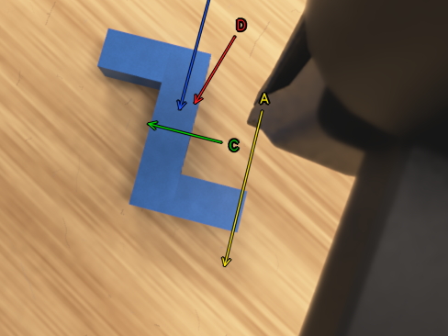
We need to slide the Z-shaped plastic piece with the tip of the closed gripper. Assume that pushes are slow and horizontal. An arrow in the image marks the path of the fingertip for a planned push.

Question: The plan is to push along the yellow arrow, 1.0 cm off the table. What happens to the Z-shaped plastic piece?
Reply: It slides, and turns clockwise by about 25° (seen from above).
